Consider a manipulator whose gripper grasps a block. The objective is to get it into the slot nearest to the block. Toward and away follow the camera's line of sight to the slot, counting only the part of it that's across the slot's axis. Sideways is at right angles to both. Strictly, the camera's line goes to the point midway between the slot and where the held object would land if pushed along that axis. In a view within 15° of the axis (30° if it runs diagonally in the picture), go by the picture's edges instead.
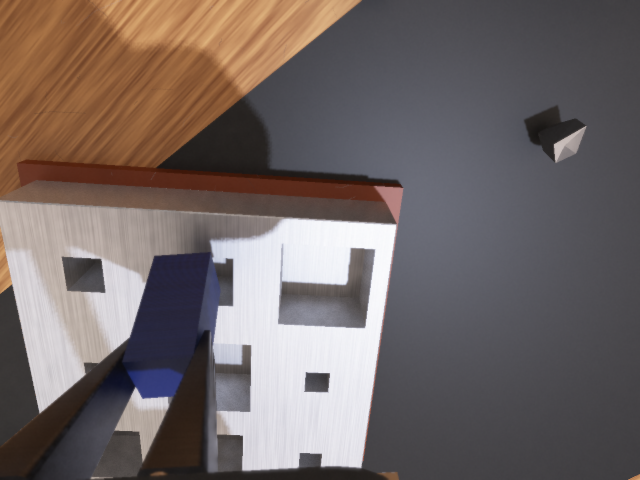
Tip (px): (188, 273)
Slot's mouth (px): (206, 281)
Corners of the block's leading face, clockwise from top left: (154, 255), (210, 252), (220, 289), (168, 293)
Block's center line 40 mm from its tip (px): (169, 366)
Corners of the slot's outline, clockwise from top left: (177, 255), (233, 258), (233, 306), (179, 303)
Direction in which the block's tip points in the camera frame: [-0.07, -0.66, 0.75]
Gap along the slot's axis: 11 mm
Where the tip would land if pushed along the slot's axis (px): (195, 260)
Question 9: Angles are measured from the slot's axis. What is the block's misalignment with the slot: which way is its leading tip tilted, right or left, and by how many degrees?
Left, 11 degrees
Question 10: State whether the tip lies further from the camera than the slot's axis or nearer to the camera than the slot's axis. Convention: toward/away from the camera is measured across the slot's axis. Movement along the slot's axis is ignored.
Nearer
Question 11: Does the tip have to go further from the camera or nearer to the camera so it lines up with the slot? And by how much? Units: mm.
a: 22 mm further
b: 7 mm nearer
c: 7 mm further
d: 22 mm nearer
c
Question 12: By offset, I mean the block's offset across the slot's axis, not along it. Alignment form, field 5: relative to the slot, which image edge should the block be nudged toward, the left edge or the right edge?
Right edge
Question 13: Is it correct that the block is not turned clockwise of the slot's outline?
Yes
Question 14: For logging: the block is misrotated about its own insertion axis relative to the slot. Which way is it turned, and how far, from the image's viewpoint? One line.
counterclockwise 7 degrees
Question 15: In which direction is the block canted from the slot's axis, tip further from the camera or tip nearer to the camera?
Nearer
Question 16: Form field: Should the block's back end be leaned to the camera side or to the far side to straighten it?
The back end should be leaned 15° to the camera side.
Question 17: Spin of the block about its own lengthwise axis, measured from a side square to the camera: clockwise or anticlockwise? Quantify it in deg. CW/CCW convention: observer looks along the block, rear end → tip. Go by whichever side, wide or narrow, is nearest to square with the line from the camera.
Anticlockwise, 20 degrees
